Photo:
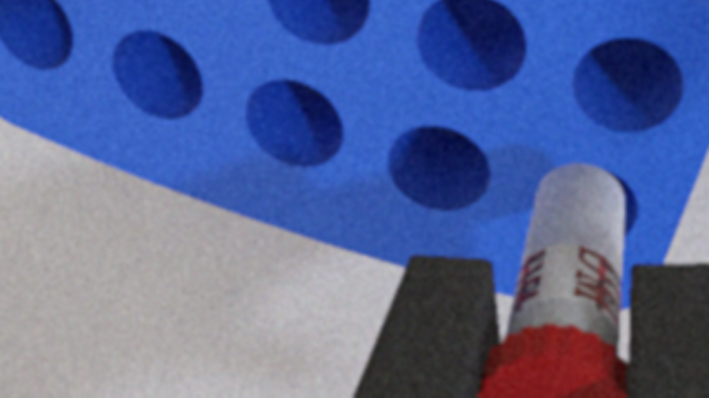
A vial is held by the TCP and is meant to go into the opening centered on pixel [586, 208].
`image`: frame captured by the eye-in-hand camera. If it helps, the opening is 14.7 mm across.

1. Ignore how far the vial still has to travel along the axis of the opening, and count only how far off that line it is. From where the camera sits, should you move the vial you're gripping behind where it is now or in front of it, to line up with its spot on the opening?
Behind
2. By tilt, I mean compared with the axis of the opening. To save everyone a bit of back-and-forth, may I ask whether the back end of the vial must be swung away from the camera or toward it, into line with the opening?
Away
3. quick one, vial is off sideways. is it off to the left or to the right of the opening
to the left
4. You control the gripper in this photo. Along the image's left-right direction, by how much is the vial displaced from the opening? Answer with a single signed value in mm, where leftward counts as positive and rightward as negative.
+0.9 mm
